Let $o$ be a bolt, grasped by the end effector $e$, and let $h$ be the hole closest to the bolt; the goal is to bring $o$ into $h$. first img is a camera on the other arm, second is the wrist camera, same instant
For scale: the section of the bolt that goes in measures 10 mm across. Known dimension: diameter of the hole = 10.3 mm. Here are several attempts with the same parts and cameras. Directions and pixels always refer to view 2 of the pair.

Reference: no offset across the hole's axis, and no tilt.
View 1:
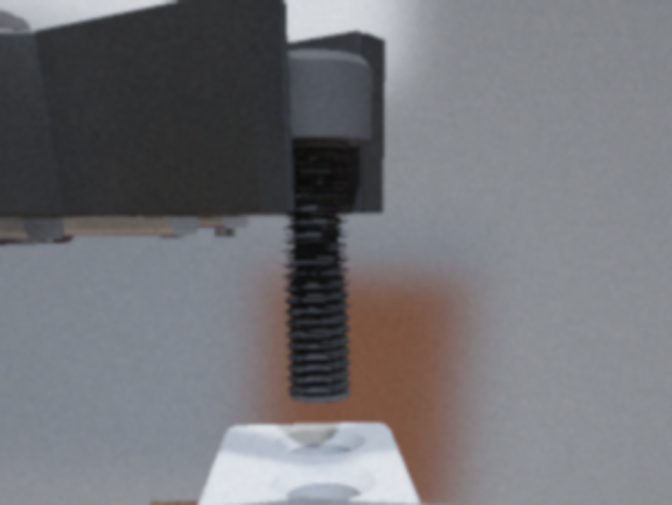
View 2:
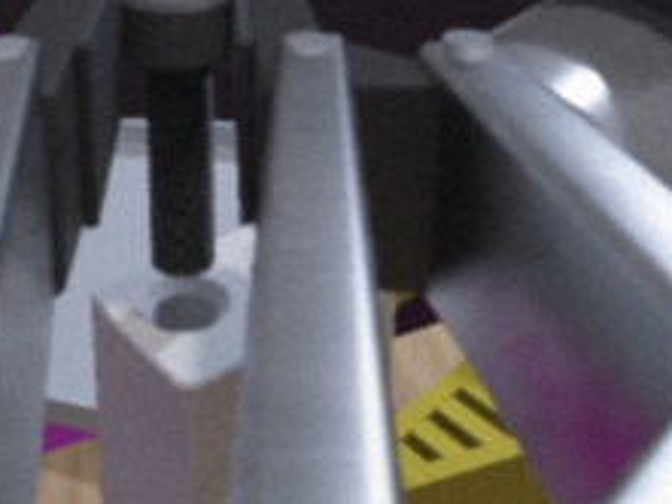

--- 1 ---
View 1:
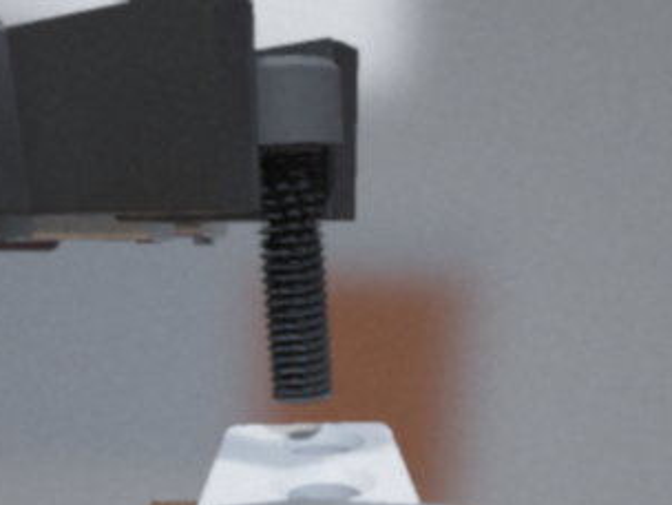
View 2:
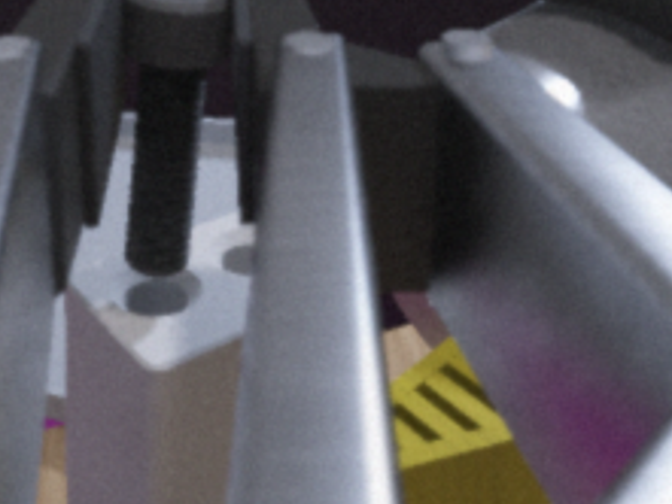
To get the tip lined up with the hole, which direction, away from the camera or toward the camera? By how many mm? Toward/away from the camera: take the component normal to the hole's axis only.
Away, 3 mm
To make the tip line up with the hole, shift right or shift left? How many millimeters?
0 mm
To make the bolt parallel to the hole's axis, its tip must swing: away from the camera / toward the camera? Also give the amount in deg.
0 degrees
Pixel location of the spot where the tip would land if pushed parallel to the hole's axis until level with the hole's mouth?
(155, 300)

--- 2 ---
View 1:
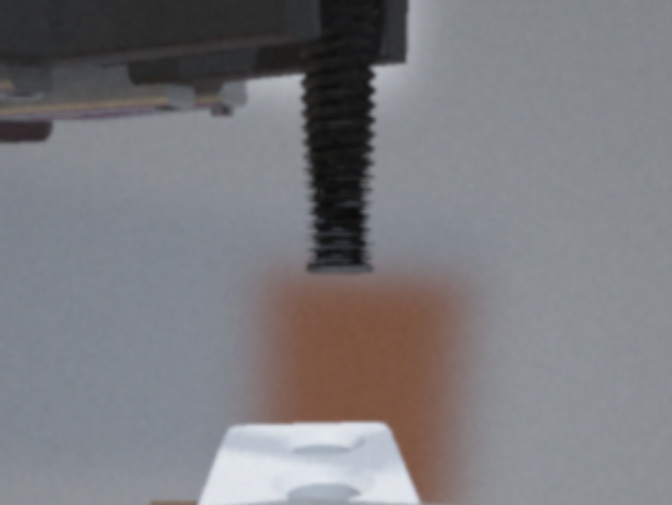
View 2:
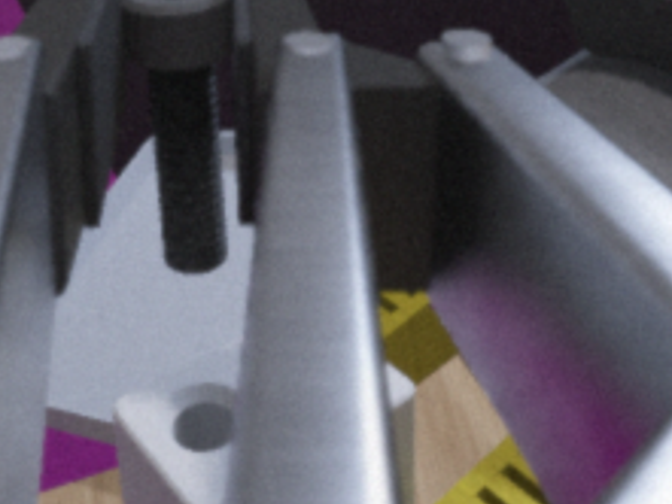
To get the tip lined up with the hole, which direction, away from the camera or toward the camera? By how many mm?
Toward, 4 mm
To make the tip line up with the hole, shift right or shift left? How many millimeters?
Left, 1 mm
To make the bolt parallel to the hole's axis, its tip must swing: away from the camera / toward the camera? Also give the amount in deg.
0 degrees
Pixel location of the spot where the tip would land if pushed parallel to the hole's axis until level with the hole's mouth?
(207, 396)

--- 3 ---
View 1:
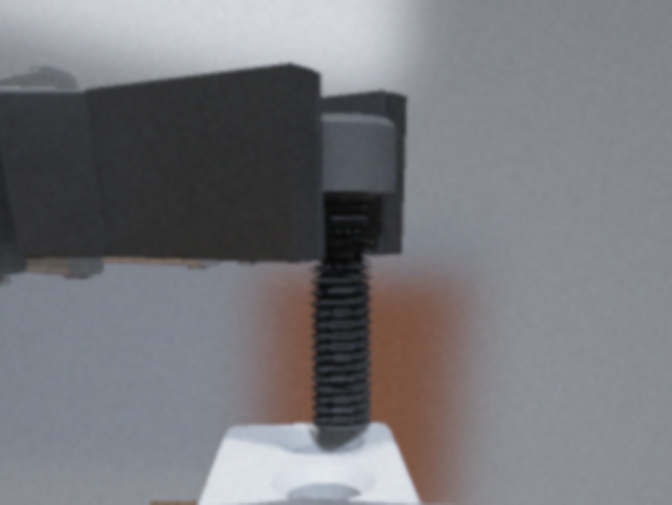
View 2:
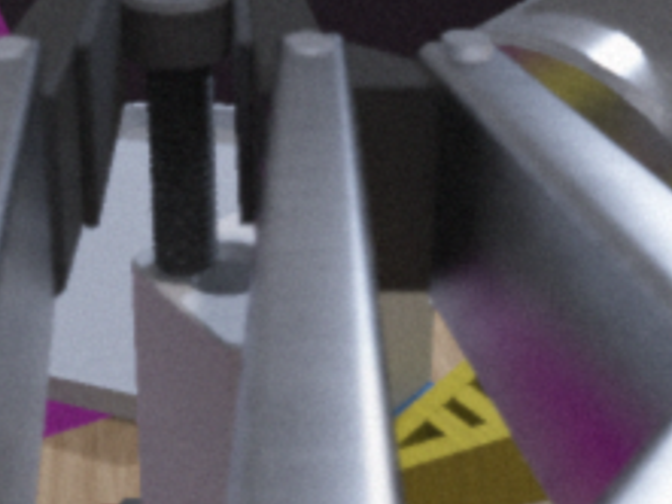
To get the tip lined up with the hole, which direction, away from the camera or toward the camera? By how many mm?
0 mm
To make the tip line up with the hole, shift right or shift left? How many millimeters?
Right, 6 mm
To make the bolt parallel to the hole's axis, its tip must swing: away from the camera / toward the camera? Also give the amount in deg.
0 degrees
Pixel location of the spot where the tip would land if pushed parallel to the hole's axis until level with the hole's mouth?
(186, 267)

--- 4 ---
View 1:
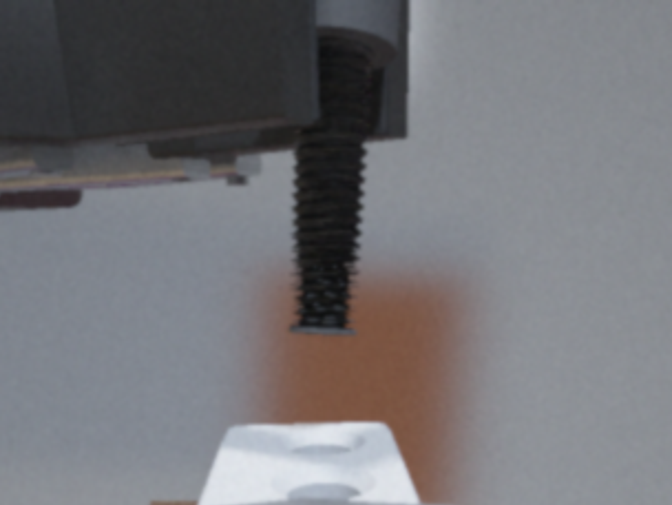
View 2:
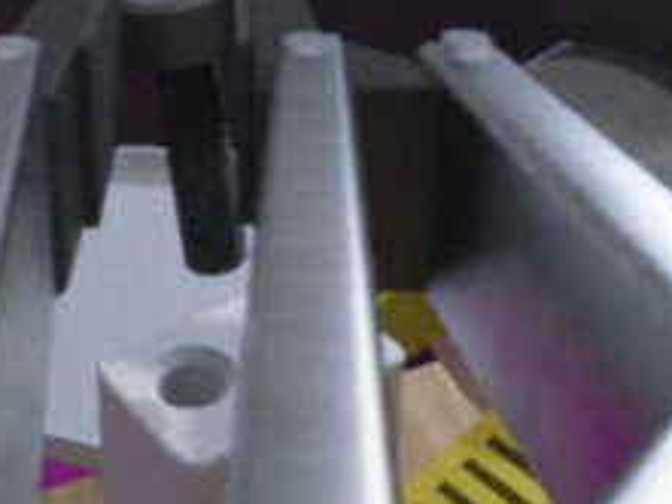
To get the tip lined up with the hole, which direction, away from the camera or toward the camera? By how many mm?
Toward, 3 mm
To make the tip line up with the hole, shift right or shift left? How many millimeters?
Left, 4 mm
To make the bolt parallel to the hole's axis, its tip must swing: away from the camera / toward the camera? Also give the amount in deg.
0 degrees
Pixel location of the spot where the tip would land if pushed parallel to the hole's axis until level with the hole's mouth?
(218, 359)
